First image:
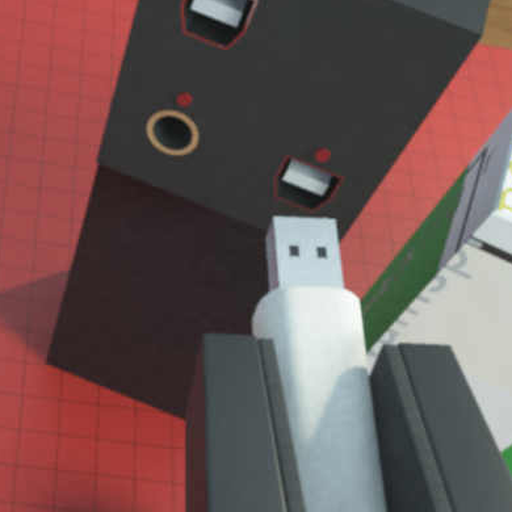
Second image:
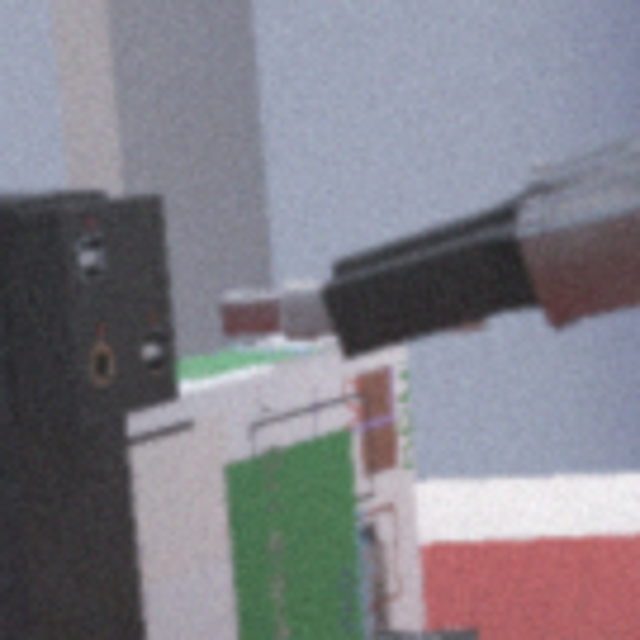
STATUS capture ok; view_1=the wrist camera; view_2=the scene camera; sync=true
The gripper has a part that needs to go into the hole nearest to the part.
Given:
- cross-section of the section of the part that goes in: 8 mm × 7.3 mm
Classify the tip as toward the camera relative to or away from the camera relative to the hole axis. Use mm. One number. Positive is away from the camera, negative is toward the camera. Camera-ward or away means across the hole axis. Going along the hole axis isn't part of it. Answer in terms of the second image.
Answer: -1
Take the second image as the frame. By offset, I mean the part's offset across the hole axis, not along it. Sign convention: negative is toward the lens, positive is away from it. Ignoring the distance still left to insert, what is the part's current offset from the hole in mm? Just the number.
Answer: -1
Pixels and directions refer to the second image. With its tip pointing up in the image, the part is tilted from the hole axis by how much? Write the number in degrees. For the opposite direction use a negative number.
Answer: -1.4
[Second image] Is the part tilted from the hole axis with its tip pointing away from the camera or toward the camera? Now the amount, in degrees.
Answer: Toward, 18.4°
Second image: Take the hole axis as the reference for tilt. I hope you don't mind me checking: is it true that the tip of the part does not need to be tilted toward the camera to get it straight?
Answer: Yes
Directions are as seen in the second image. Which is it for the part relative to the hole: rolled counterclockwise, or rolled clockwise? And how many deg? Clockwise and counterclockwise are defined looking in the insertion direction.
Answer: Counterclockwise, 7.3°
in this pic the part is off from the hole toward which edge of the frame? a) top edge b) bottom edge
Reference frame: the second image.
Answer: a
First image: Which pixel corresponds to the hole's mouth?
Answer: (304, 186)
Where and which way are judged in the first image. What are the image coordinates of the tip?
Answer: (296, 234)
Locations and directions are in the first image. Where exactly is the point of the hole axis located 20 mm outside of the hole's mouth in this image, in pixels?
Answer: (272, 284)
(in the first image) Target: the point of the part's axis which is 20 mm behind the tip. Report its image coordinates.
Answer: (309, 363)
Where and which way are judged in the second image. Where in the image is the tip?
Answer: (224, 314)
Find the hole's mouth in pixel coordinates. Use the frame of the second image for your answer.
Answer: (153, 351)
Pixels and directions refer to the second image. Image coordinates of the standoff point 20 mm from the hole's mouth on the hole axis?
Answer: (242, 349)
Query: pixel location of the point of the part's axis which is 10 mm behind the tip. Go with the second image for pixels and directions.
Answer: (274, 312)
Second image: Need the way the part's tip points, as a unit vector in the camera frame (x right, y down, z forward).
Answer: [-1.00, 0.04, 0.05]
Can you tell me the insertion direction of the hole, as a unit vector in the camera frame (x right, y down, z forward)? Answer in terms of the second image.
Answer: [-0.93, -0.03, 0.36]
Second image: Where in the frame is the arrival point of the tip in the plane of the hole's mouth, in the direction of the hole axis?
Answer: (150, 316)
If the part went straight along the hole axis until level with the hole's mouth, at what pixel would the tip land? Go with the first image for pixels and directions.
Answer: (322, 151)
